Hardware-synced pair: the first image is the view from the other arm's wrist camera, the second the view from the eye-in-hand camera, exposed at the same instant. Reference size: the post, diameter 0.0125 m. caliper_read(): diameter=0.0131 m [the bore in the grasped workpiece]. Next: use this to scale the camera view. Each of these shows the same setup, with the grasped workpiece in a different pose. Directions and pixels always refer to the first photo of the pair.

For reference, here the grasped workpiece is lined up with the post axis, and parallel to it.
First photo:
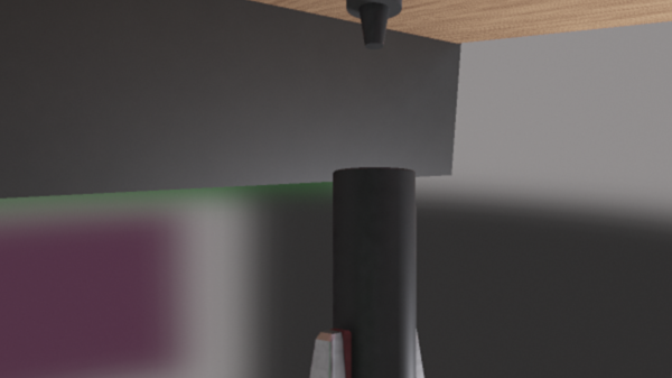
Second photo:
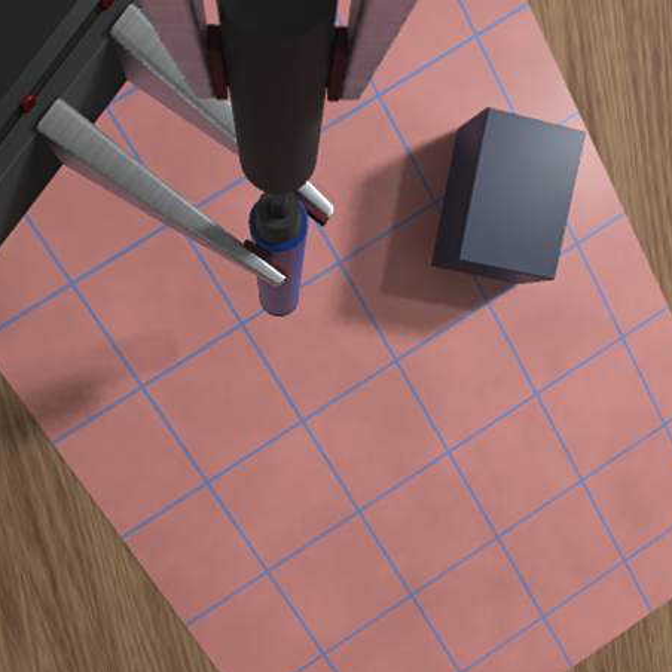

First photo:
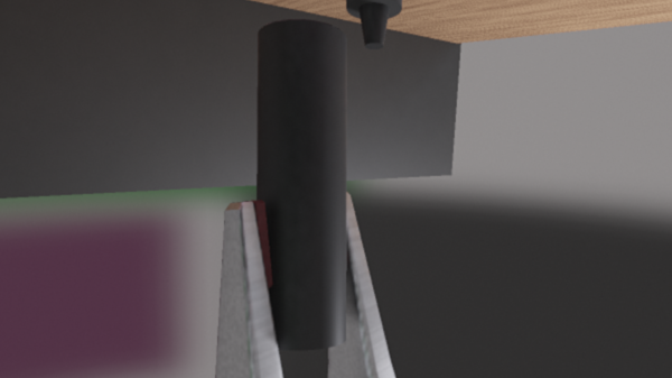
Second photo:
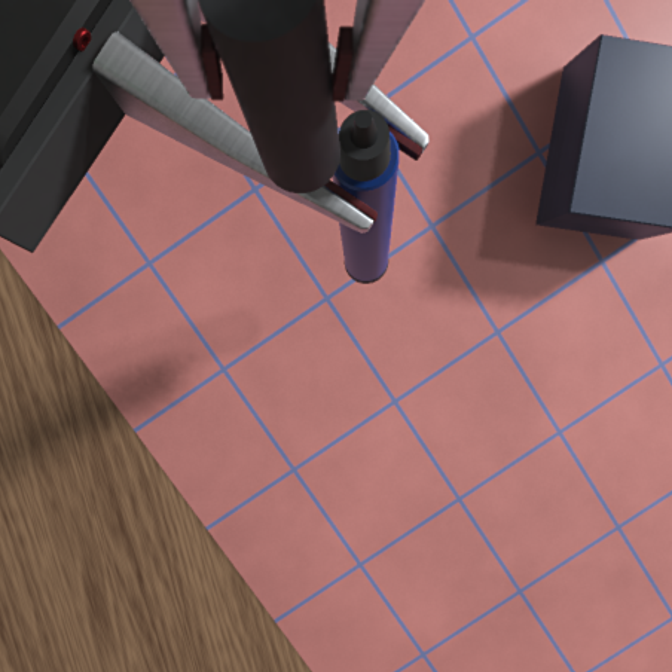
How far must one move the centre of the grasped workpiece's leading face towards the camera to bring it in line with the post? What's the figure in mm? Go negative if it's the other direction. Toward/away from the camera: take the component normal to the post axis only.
-5.6

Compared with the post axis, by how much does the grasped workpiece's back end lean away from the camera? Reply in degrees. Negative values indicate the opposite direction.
0
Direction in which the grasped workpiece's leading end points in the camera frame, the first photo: [0.00, -1.00, 0.03]
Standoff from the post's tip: 0.4 mm

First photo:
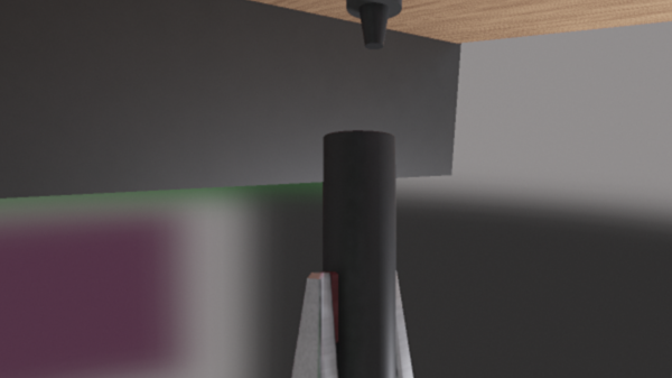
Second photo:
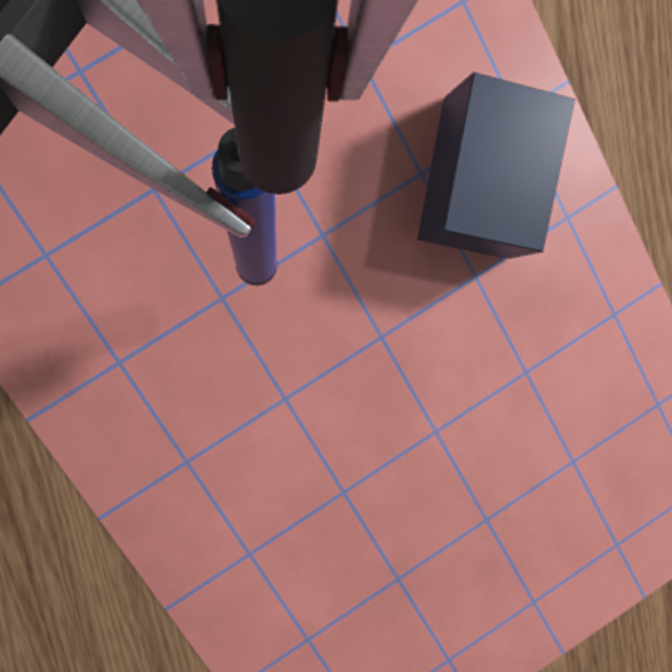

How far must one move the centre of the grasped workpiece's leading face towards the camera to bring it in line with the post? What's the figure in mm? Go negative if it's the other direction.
14.1

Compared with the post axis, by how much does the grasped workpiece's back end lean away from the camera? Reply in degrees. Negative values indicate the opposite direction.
0
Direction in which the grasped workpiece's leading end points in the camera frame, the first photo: [0.00, -1.00, 0.03]
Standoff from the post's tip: 15.8 mm

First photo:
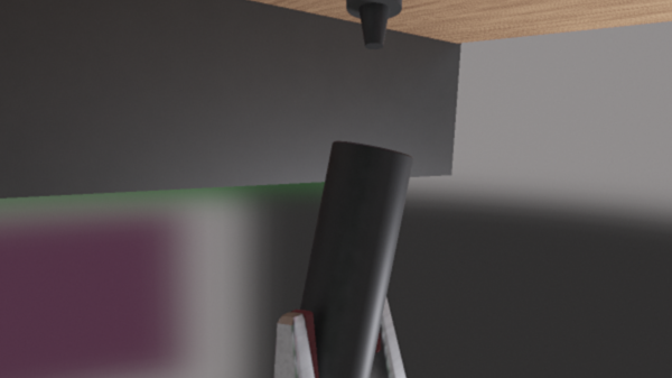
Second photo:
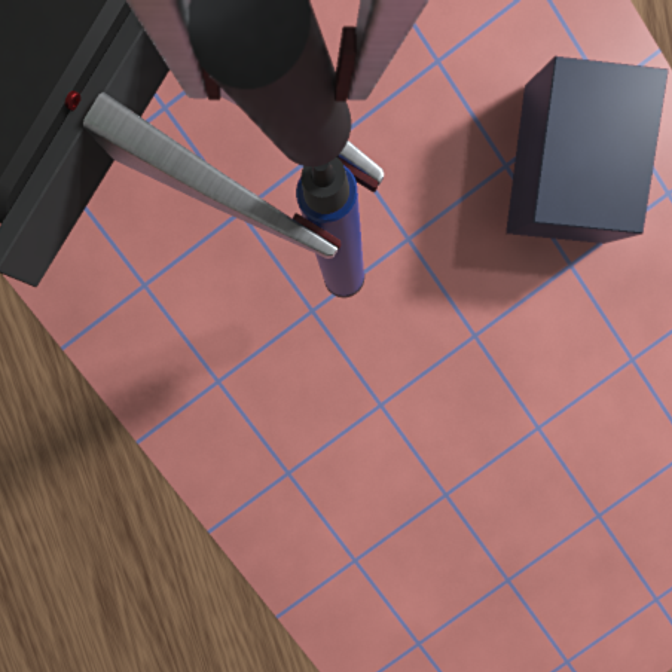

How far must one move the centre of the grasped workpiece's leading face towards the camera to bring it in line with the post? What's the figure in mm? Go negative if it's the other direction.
0.1

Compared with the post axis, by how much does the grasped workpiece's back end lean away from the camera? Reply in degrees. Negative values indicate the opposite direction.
3
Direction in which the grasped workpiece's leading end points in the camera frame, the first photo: [0.19, -0.98, -0.03]
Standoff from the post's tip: 20.9 mm

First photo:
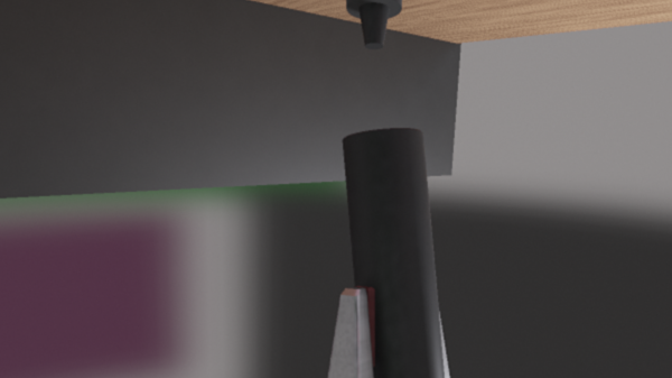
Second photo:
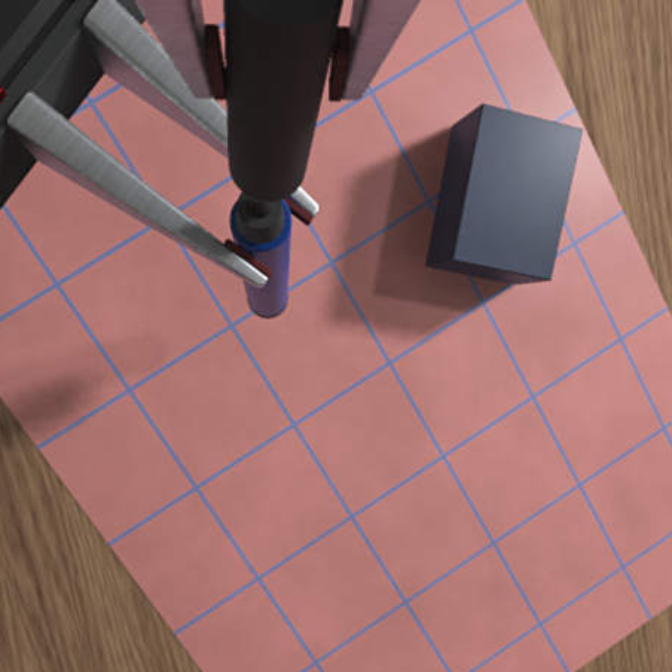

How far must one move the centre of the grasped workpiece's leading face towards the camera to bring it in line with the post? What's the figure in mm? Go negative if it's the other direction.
1.8

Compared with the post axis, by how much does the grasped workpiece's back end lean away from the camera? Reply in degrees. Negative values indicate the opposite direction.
1
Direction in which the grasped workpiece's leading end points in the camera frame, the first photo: [-0.09, -1.00, 0.02]
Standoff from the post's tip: 17.7 mm
